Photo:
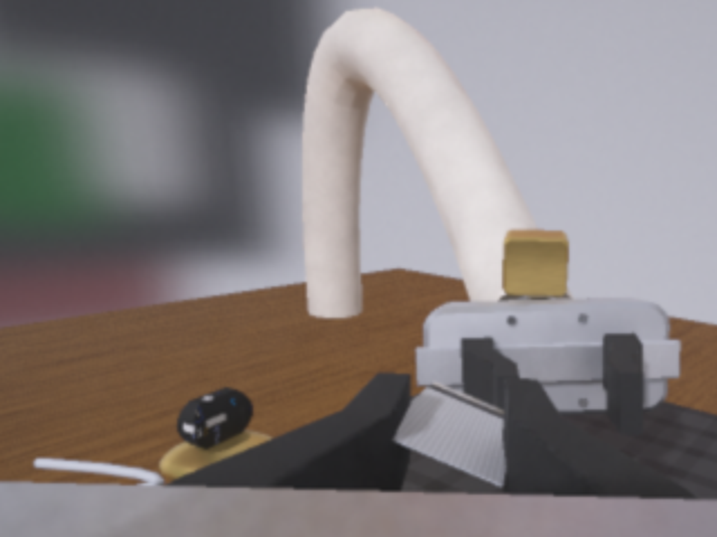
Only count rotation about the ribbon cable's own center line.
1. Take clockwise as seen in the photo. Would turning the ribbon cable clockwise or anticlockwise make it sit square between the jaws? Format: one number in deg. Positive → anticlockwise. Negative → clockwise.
+20.3
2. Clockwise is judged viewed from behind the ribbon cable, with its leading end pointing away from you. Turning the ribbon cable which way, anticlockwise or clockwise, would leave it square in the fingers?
Anticlockwise
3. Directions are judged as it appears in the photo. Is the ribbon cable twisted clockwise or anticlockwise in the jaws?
Clockwise
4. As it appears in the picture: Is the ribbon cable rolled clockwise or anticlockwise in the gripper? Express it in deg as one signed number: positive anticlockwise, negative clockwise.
-20.3
